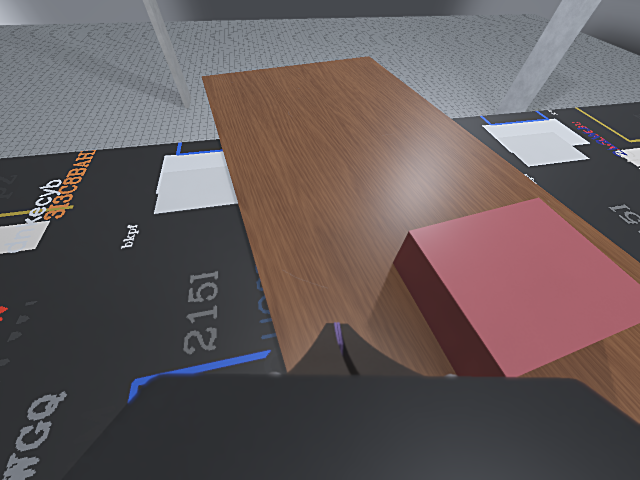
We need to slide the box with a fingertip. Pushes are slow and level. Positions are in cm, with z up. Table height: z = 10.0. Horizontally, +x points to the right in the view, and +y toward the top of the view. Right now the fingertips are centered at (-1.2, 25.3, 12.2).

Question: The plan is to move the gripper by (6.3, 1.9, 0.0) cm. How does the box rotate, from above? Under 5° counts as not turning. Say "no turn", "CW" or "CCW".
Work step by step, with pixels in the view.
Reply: The push goes from (336, 330) to (470, 290).
In the view, it goes mostly right.
The center of mass is at (506, 282). Projected to the push's height, it's at (515, 275).
The push's line passes through the center of mass.
Pushing right, through the center of mass, slides it with almost no turn.
Answer: no turn

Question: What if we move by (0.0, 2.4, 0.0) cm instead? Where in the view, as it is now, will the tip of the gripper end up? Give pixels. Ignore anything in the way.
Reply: (334, 279)

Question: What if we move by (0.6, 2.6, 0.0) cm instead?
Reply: (345, 274)
